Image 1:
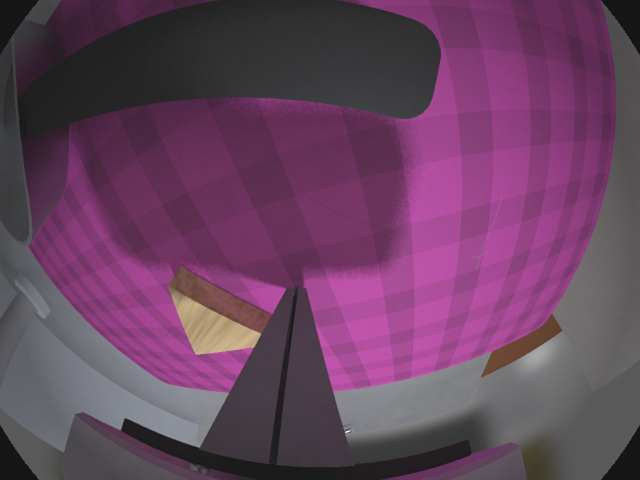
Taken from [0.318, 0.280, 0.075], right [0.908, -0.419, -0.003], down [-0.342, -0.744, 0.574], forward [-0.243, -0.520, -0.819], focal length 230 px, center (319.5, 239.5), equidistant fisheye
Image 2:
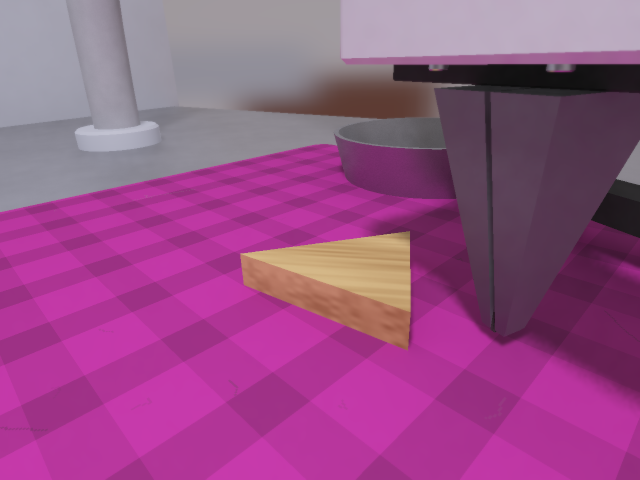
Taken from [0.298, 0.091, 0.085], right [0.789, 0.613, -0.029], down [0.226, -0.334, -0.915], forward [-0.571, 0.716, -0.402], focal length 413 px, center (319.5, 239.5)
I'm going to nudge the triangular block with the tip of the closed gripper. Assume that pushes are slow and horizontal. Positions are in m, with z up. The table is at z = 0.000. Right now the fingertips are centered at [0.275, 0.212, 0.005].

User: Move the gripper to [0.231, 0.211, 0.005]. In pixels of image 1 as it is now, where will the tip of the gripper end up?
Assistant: [229, 313]

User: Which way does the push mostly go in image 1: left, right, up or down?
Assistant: left

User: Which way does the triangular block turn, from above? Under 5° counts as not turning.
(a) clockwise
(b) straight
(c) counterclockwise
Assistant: b
